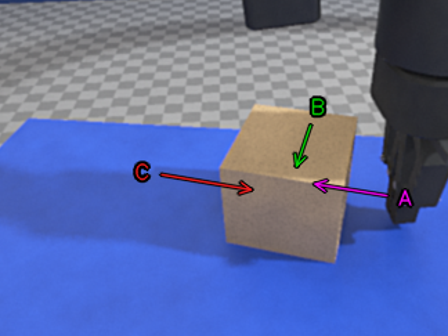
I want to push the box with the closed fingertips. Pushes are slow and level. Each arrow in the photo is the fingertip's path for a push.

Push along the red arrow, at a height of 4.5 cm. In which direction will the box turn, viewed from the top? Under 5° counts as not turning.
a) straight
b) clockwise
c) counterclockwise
c
